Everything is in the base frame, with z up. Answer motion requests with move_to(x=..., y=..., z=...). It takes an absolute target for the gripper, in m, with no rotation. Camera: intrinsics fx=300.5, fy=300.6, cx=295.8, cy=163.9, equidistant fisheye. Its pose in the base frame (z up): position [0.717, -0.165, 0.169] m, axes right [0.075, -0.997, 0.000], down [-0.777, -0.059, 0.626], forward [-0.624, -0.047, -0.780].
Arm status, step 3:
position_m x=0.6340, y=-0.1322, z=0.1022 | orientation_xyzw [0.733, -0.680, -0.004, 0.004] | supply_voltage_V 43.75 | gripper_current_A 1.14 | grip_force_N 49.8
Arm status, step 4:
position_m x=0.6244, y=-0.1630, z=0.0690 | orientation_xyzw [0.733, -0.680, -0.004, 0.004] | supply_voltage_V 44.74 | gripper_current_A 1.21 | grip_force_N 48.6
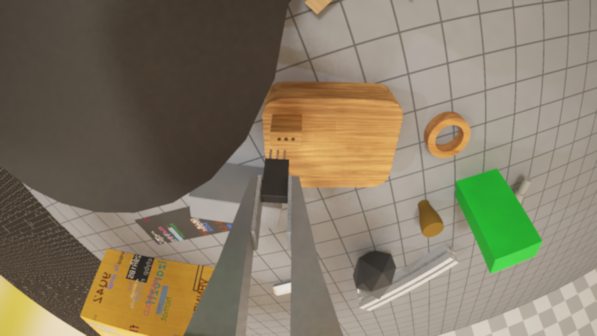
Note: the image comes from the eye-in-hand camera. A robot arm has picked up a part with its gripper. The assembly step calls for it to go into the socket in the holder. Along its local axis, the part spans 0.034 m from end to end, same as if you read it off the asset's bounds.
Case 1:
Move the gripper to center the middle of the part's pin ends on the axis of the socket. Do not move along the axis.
move_to(x=0.6290, y=-0.1668, z=0.0690)
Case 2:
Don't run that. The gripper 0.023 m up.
move_to(x=0.6244, y=-0.1630, z=0.0920)
